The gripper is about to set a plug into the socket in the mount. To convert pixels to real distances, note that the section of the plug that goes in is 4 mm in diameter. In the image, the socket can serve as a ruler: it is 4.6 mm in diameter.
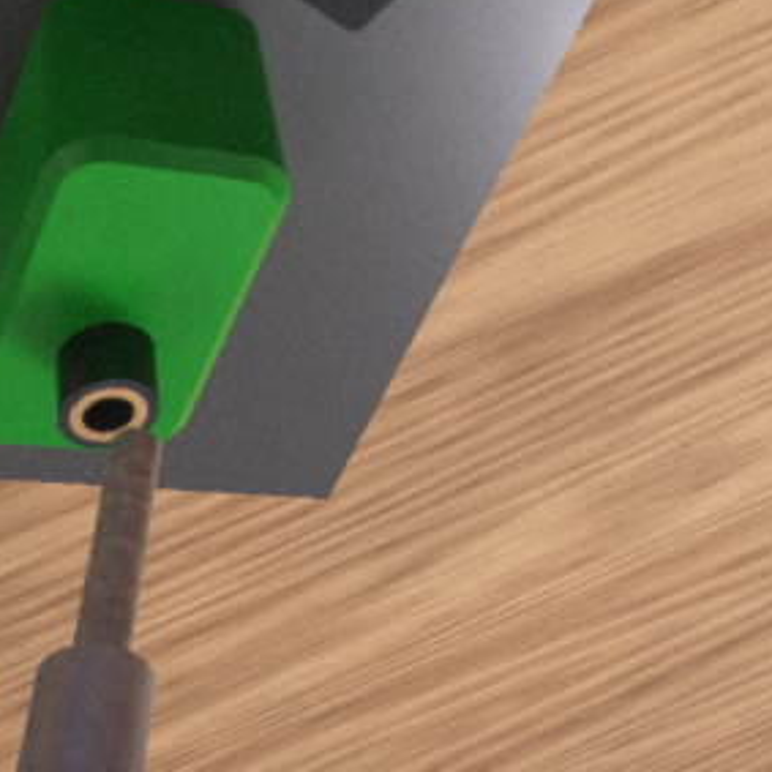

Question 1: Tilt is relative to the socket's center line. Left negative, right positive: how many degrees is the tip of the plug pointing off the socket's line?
12.0°
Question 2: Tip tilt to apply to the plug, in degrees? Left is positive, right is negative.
+12.0°
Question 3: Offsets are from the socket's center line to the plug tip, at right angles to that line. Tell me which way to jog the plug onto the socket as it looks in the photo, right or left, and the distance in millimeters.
Left, 2 millimeters
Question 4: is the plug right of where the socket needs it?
yes
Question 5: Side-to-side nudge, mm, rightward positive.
-2 mm
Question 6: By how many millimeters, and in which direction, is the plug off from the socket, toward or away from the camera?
9 mm toward the camera
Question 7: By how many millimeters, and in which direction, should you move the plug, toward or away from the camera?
9 mm away from the camera
